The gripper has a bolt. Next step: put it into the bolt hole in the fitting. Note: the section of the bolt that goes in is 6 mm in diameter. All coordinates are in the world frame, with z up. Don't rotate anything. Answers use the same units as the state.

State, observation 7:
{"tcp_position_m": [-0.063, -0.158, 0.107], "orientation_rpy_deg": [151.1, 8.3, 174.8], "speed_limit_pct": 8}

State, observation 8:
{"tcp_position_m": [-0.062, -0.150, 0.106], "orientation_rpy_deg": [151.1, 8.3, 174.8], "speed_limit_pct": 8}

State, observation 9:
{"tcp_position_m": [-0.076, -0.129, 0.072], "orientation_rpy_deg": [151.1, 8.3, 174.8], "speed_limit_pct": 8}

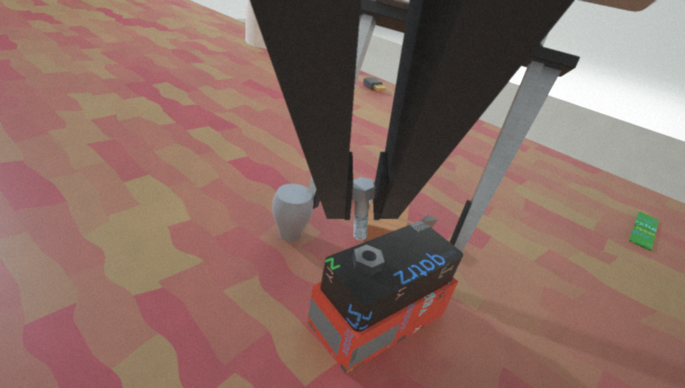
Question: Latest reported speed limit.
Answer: 8%

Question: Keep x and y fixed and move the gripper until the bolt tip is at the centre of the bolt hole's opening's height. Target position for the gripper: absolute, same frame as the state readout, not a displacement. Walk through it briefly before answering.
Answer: Now at [-0.076, -0.129, 0.072]
Move by [0.000, 0.000, -0.007]
x: -0.076 + 0.000 = -0.076
y: -0.129 + 0.000 = -0.129
z: 0.072 - 0.007 = 0.065
Answer: [-0.076, -0.129, 0.065]
